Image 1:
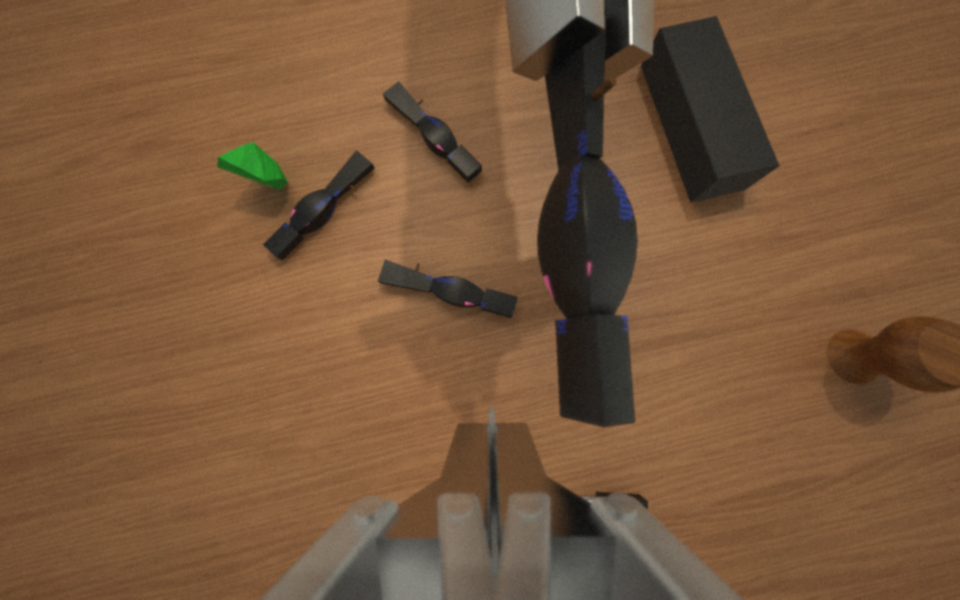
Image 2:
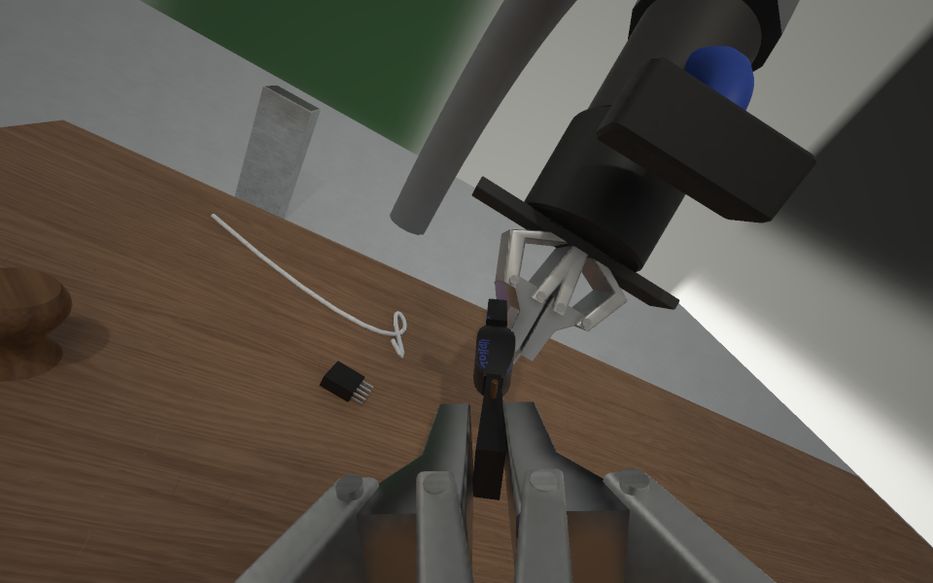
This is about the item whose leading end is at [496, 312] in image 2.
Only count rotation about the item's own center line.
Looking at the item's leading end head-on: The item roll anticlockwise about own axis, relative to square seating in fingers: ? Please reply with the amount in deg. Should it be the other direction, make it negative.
7

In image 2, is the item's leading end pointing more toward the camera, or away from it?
Away
